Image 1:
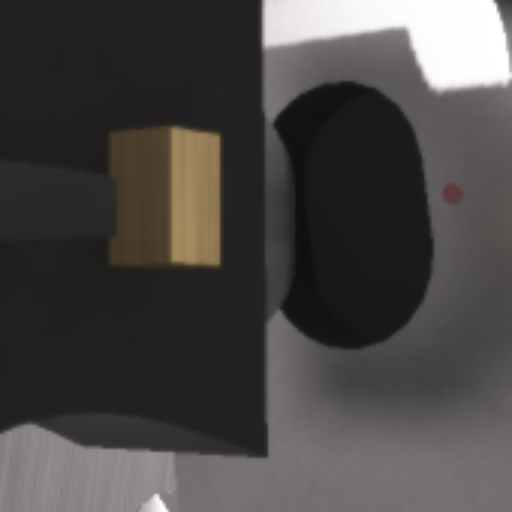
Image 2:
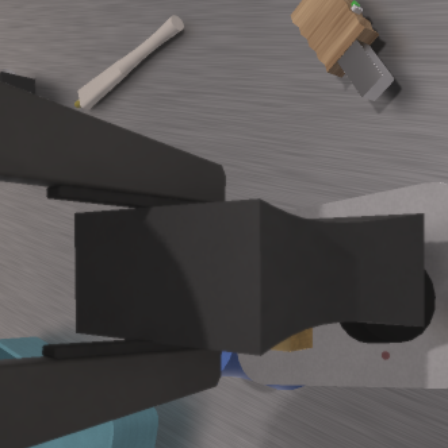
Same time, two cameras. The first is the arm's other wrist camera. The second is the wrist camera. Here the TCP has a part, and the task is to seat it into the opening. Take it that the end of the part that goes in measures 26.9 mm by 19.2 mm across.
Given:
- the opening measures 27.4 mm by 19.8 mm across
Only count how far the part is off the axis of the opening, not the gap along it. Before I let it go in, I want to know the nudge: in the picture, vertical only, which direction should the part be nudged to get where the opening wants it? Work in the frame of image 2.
Down

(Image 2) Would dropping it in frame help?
Yes

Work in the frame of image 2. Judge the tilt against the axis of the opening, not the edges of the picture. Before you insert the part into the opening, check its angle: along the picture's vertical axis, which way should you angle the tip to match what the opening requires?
Down

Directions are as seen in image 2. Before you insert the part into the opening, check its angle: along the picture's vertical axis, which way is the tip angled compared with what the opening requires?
Up

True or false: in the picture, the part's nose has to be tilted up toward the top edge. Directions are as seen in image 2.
False

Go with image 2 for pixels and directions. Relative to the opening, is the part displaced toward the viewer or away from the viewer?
Away from the viewer

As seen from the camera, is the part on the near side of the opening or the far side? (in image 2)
far

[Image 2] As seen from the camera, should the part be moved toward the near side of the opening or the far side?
near

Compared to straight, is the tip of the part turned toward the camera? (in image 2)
No

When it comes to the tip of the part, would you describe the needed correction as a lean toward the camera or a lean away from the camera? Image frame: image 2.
Toward

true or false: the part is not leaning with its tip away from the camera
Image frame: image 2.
false

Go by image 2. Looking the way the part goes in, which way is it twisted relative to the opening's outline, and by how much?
Clockwise, 6°
